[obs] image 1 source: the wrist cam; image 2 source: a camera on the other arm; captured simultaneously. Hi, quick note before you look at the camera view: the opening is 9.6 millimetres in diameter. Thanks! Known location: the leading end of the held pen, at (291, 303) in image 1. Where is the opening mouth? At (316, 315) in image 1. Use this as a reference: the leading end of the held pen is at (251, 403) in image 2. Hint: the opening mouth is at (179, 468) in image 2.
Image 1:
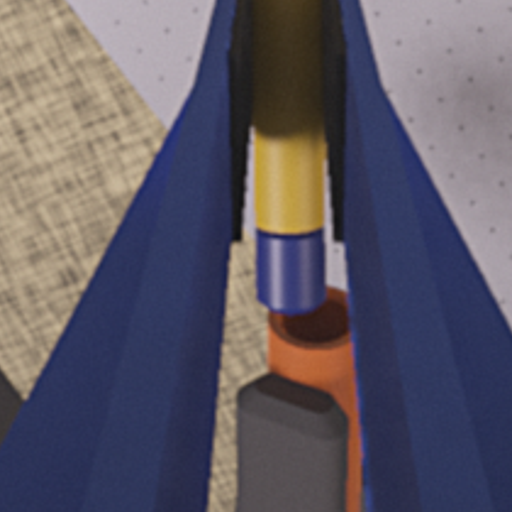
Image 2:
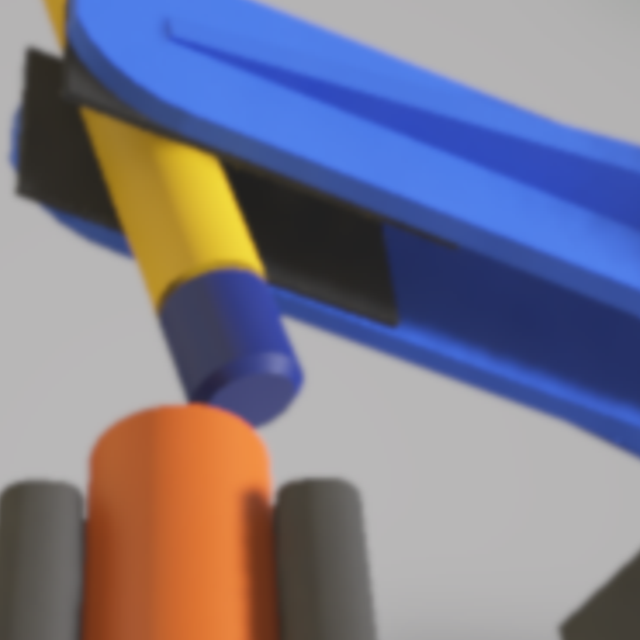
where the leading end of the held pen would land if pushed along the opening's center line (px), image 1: (291, 338)
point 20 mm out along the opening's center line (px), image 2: (177, 290)
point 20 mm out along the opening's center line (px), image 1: (318, 186)
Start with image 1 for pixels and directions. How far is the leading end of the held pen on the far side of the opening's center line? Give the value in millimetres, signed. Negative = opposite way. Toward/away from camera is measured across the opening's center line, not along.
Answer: -4.5
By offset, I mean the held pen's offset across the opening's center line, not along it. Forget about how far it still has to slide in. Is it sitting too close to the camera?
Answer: Yes
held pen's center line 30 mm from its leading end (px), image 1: (288, 69)
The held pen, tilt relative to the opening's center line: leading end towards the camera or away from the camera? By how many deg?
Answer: towards, 18°
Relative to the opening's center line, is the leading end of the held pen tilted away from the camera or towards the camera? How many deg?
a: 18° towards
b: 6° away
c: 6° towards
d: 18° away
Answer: a
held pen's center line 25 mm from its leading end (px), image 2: (162, 173)
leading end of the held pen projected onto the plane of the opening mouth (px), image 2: (253, 457)
